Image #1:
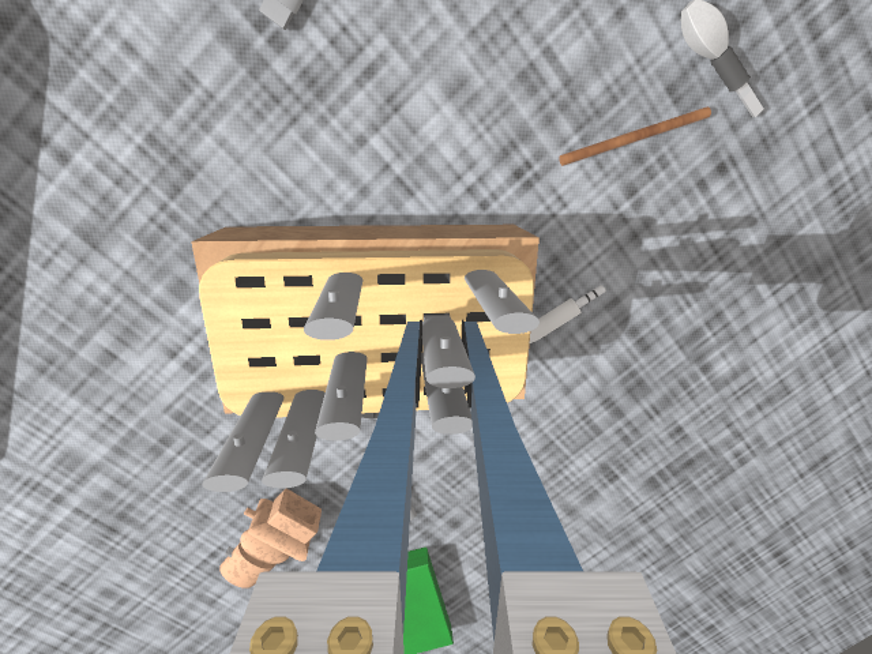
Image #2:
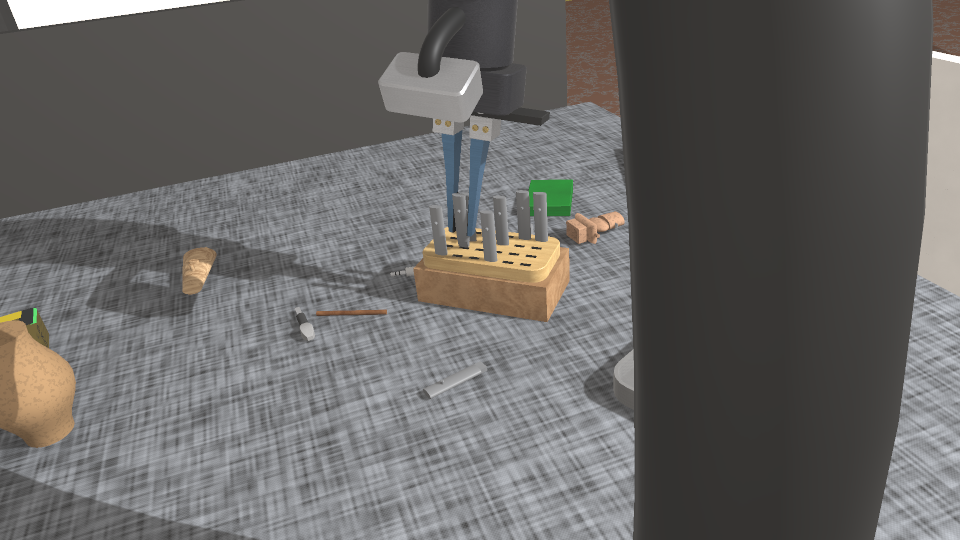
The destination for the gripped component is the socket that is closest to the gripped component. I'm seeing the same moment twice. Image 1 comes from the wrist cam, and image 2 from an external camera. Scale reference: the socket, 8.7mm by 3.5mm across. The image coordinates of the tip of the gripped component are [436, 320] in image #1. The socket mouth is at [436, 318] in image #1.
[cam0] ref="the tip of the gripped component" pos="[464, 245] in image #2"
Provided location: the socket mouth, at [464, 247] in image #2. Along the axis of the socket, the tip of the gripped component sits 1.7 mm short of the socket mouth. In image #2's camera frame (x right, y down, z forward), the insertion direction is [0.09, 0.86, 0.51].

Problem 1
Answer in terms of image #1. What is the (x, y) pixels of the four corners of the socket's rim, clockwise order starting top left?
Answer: [423, 313], [449, 312], [449, 322], [423, 323]
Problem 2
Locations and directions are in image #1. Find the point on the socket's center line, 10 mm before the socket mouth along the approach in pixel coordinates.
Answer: [439, 329]
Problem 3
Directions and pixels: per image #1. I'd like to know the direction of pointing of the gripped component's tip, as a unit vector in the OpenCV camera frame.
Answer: [-0.06, -0.28, 0.96]
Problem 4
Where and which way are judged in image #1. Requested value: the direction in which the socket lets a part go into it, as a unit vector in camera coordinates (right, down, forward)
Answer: [-0.10, -0.36, 0.93]
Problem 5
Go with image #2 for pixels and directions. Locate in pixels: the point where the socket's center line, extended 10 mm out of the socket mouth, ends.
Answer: [463, 236]
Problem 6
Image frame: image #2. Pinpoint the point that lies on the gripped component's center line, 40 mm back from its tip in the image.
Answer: [459, 203]
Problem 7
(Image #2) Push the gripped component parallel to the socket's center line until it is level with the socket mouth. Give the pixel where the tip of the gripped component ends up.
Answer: [464, 247]
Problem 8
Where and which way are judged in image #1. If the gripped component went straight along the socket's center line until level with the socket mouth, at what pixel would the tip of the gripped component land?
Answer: [436, 318]
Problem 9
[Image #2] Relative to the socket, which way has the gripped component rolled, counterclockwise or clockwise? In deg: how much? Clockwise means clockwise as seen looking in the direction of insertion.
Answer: 0 deg
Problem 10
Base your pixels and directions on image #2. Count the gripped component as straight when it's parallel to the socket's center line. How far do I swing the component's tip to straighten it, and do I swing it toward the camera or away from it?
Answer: 5°, toward the camera
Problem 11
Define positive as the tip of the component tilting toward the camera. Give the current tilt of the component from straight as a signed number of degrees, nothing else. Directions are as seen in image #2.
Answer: -5
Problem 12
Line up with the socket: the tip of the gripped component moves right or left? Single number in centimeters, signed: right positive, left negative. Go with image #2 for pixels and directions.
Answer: 0.0
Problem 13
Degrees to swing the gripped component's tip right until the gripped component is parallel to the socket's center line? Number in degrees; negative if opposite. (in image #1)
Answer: -1
